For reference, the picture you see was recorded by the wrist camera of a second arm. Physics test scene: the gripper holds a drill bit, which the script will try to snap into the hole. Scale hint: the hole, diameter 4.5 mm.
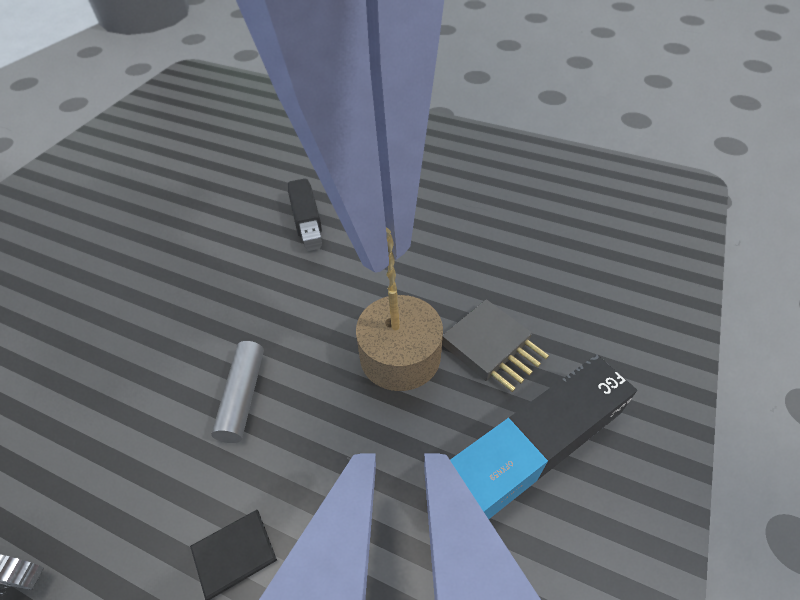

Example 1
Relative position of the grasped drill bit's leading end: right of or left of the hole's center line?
right
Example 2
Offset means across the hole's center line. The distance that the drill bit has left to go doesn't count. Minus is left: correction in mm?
-1.6 mm
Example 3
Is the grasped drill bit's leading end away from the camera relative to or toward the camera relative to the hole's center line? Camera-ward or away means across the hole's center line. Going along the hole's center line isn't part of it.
toward
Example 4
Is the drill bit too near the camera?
Yes
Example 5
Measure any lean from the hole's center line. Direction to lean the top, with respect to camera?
Away from the camera.
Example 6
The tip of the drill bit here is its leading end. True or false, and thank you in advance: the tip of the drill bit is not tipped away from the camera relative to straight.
False
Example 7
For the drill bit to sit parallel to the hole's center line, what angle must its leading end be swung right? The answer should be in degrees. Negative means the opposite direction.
-1
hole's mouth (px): x=391, y=322
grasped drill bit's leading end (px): x=395, y=327
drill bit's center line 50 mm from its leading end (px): x=387, y=235
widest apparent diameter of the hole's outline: 12 px
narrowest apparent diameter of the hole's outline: 10 px
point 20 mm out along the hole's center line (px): x=389, y=288
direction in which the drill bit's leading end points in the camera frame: [0.04, 0.57, 0.82]
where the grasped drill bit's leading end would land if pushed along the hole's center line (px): x=395, y=327
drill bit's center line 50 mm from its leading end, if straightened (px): x=391, y=226
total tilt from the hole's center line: 4°
